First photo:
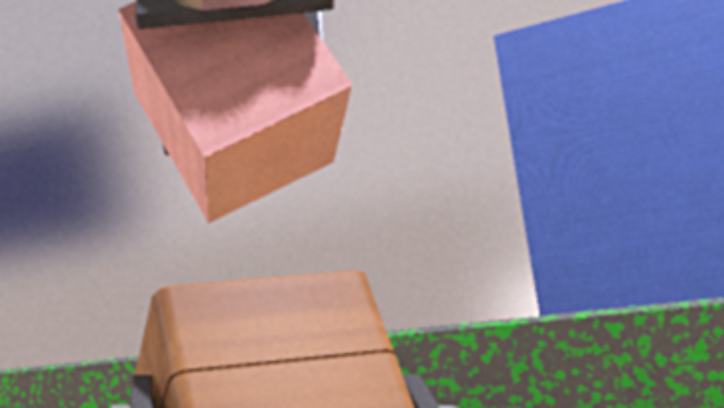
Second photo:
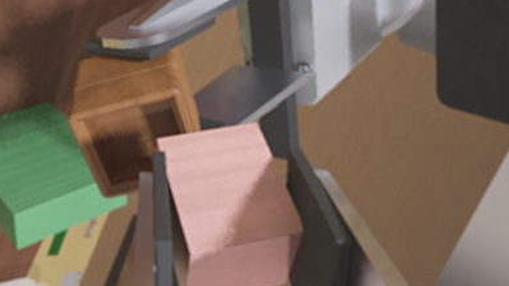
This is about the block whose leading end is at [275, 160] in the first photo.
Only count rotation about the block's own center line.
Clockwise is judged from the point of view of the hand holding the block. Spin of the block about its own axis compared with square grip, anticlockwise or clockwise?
Clockwise
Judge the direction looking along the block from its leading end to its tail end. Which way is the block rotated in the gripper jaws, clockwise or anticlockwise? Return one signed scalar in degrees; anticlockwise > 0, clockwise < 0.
2
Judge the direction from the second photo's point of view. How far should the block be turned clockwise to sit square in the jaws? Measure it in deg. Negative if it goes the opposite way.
-2
